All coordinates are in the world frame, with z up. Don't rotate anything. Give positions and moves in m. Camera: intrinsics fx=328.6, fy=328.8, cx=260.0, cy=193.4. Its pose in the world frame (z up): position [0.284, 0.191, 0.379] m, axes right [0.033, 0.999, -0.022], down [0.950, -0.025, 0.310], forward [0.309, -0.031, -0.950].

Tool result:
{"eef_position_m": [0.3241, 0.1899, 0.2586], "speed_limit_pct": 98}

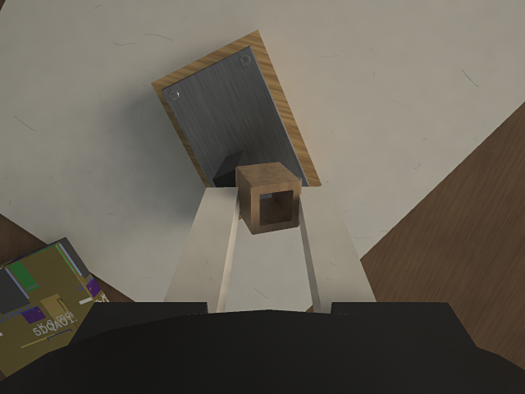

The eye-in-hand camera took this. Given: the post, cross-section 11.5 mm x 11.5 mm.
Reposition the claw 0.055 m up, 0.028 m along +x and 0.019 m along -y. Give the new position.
[0.3521, 0.1709, 0.3136]
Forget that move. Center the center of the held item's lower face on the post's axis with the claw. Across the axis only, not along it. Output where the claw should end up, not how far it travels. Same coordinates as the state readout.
[0.3259, 0.1777, 0.2586]
